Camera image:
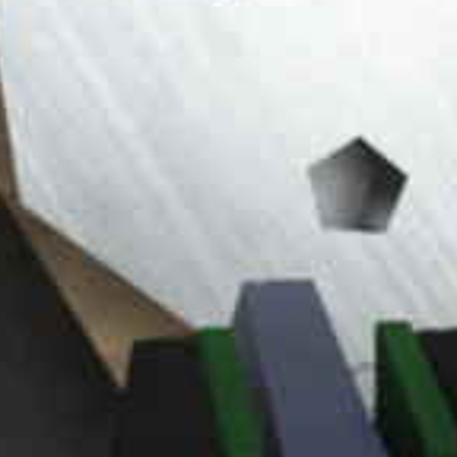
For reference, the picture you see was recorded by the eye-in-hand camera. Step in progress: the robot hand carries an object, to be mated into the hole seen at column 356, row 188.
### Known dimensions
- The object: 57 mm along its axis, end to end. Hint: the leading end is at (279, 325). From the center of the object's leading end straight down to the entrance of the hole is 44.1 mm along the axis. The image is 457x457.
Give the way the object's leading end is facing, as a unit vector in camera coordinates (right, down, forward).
[0.12, -0.05, 0.99]
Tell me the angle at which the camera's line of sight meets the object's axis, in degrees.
14°
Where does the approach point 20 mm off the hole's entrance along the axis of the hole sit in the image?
(390, 206)
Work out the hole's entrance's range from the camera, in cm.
20.1 cm
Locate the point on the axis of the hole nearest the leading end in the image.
(444, 234)
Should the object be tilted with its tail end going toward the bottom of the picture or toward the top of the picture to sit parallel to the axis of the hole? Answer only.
up
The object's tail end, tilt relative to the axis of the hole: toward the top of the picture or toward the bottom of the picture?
down
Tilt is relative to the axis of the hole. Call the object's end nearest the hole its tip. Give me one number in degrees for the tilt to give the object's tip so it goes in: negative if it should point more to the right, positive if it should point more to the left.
+3°
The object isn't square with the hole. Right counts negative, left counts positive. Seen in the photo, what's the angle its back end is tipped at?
3°
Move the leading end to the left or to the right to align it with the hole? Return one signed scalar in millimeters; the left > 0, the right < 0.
-13.6
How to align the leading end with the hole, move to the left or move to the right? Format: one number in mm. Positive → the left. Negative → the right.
-13.6
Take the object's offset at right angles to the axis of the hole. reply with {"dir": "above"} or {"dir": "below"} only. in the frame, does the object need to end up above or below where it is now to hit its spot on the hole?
{"dir": "above"}
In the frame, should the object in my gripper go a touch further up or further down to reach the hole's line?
up
